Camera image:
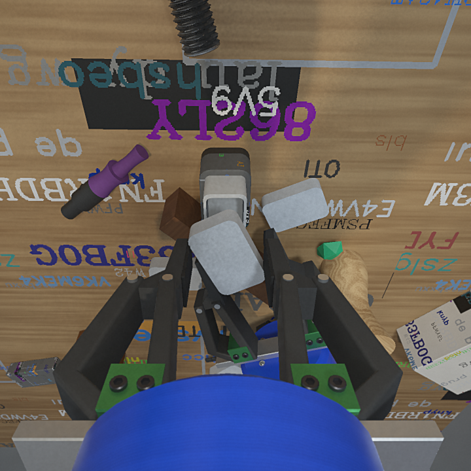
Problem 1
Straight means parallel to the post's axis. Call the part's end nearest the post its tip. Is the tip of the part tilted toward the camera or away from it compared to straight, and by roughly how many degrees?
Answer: Away from the camera, 9.4°

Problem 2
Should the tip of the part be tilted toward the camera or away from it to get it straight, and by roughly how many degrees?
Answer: Toward the camera, 9.4°

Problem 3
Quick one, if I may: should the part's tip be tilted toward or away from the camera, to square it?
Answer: Toward

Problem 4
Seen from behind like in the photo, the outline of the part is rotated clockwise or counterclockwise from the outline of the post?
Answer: counterclockwise

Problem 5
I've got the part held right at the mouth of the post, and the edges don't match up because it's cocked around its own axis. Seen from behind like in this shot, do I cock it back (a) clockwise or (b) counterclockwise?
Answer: a

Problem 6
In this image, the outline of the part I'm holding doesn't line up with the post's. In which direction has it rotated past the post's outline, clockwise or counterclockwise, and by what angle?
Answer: Counterclockwise, 26.1°.

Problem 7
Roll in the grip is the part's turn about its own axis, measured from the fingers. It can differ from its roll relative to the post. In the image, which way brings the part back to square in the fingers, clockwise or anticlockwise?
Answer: clockwise

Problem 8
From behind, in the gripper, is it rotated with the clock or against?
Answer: against

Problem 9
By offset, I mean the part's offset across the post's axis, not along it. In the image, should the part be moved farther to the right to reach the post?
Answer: No

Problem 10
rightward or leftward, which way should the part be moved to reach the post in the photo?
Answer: leftward

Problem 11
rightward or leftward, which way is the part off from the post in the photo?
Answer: rightward
